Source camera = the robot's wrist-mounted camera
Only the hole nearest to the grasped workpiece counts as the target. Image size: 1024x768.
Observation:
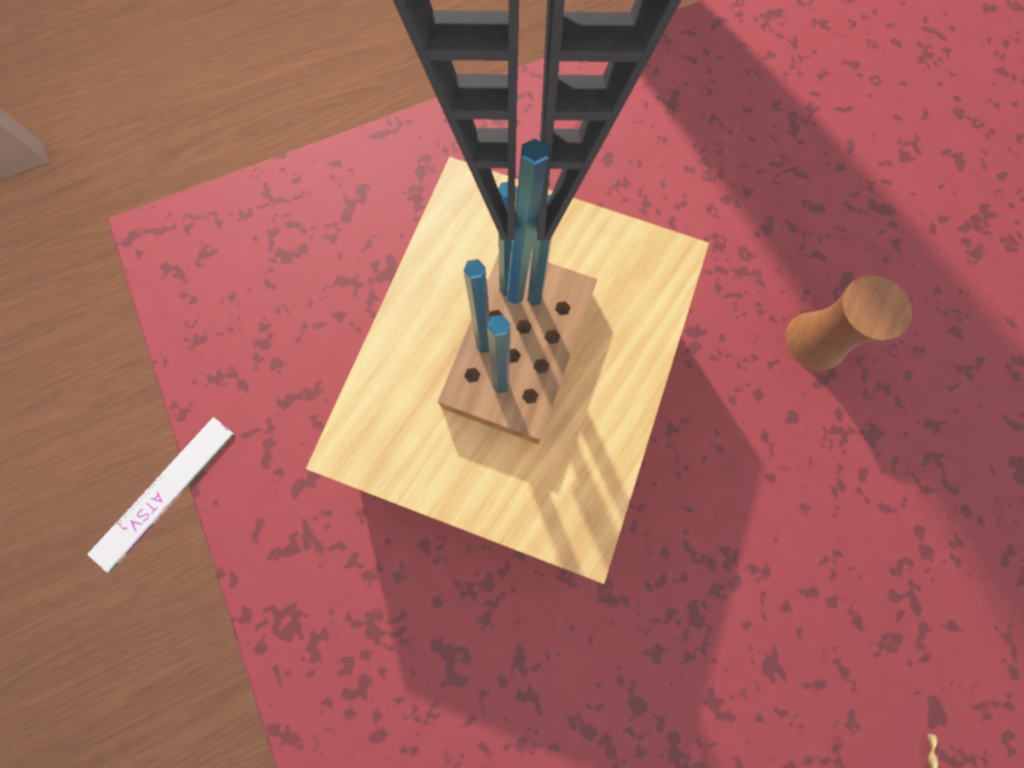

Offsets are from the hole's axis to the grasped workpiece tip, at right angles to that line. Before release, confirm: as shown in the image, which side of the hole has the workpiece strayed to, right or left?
Left
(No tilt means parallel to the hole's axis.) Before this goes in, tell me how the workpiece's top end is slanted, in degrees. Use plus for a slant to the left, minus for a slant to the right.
-2°
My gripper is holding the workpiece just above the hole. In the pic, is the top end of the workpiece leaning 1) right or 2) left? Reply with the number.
1
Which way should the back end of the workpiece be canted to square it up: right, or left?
It should be canted left.
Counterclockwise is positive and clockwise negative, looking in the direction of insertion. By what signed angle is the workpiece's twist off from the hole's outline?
+20°
